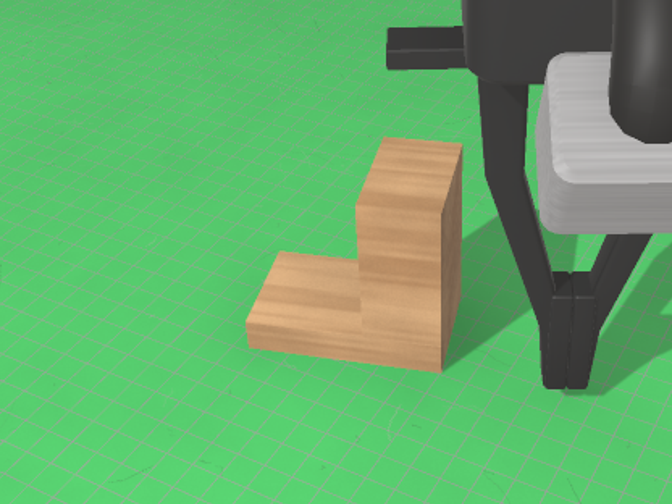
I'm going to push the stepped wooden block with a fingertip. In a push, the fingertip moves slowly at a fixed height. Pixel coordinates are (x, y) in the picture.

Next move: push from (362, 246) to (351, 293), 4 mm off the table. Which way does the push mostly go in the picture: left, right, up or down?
down

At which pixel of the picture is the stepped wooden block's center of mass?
(391, 266)

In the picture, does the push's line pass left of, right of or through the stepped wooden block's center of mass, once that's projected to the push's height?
Left of it

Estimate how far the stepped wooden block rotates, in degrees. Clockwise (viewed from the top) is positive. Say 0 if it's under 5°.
-13
